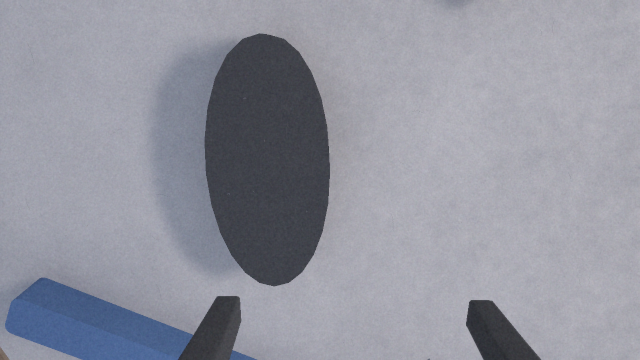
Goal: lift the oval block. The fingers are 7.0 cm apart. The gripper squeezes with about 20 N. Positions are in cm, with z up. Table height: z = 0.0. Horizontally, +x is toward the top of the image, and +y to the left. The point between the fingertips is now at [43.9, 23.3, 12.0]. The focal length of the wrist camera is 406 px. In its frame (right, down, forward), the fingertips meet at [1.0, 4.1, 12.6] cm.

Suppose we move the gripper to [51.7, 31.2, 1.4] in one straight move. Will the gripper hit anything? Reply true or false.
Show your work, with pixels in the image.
Path of the gripper's tip: [353, 311] to [182, 44]
Height above the table: 12.0 cm to 1.4 cm
After 13.1 cm, a finger hits the oval block at [289, 79].
Answer: true

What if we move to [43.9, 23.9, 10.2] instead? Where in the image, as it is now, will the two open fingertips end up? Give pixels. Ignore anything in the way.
[233, 277] and [432, 280]
